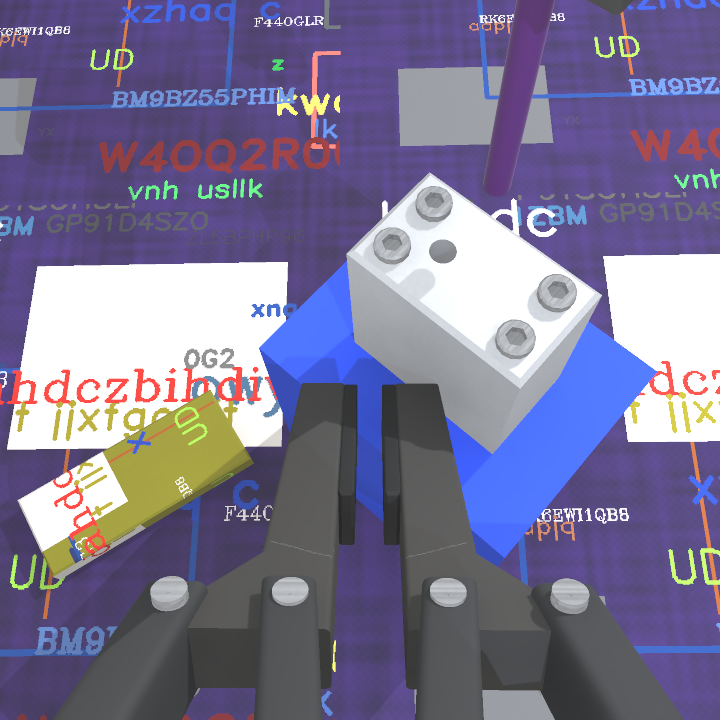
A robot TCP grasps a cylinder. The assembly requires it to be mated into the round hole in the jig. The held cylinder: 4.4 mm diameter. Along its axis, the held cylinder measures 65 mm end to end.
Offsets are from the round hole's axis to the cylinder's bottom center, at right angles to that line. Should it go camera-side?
Yes.

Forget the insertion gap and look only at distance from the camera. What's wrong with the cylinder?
Too far from the camera.

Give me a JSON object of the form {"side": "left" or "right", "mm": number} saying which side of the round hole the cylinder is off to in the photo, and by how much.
{"side": "right", "mm": 6.8}
